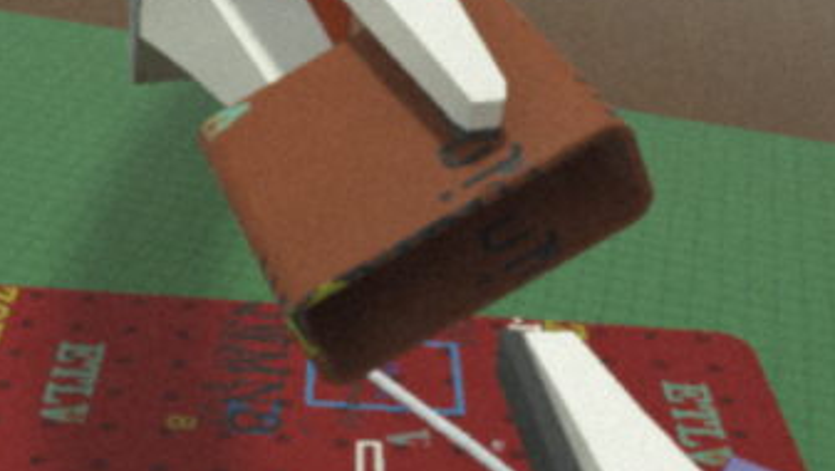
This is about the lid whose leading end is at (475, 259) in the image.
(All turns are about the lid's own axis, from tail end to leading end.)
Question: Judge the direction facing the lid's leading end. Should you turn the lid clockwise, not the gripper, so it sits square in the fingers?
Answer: Yes
